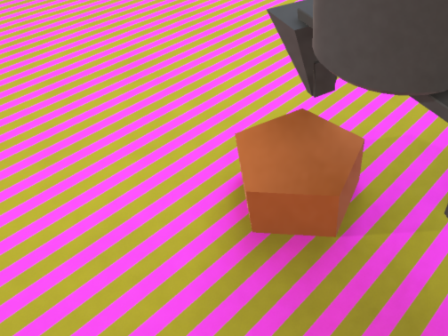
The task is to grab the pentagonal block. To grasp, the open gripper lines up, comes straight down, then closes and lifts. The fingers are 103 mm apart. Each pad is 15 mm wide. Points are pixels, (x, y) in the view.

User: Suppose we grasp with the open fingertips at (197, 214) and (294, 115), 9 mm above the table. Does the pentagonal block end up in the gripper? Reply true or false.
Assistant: false
